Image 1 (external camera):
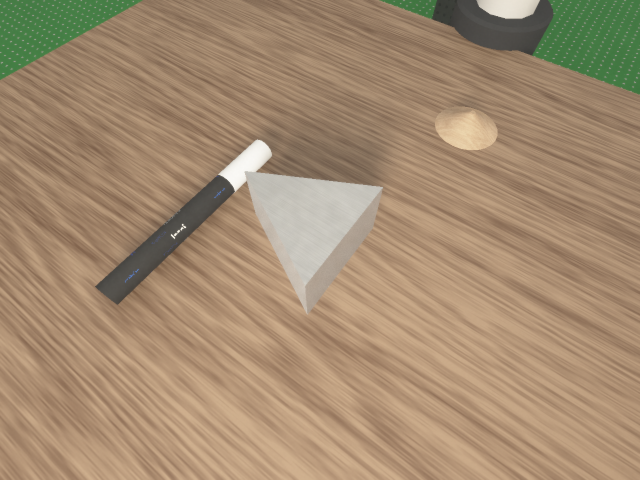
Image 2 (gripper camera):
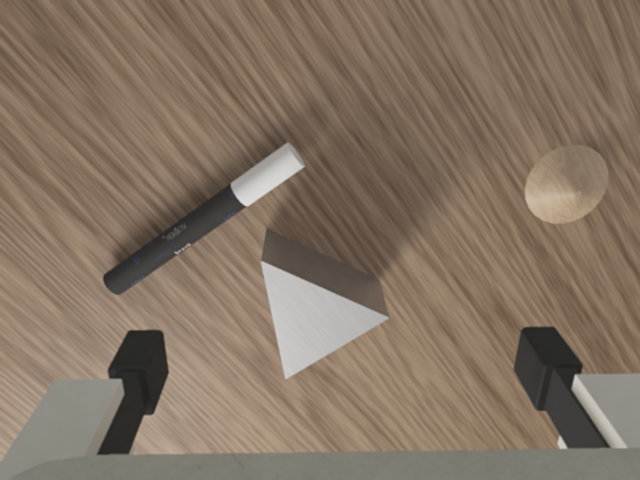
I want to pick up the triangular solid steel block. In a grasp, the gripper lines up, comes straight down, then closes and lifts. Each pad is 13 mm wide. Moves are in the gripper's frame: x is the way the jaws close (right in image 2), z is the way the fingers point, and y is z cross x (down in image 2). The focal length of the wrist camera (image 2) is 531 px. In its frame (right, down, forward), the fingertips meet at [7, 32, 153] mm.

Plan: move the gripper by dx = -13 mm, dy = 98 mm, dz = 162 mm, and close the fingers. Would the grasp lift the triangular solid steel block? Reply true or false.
false

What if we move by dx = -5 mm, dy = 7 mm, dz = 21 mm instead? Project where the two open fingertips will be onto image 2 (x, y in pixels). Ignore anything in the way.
[169, 329] and [475, 327]

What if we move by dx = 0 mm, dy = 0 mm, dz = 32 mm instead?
[189, 295] and [483, 293]
